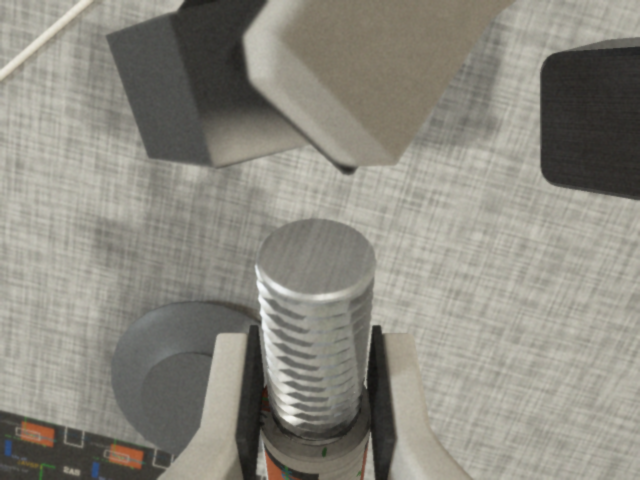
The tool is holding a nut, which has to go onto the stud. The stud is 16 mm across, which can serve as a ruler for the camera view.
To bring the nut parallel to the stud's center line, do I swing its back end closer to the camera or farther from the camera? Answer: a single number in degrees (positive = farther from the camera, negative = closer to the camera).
-17
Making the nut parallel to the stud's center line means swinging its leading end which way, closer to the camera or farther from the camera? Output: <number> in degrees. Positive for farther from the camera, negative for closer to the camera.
17
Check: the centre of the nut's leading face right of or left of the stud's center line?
left
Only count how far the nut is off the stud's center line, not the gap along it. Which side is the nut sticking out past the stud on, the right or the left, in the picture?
left
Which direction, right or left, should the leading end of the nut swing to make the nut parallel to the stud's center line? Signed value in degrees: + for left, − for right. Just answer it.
11
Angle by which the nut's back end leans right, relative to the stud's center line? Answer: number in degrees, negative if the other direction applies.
-11
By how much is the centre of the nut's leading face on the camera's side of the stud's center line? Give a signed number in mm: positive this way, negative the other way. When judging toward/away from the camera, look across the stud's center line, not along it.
-5
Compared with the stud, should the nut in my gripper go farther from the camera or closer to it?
It should go closer to the camera.
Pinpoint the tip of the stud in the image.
(315, 253)
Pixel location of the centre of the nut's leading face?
(275, 128)
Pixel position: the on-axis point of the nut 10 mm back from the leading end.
(253, 38)
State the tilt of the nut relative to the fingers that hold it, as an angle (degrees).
54
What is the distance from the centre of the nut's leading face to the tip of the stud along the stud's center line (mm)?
15
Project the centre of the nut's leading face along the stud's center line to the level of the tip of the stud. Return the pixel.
(280, 228)
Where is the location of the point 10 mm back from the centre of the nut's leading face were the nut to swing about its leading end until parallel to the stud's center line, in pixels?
(270, 42)
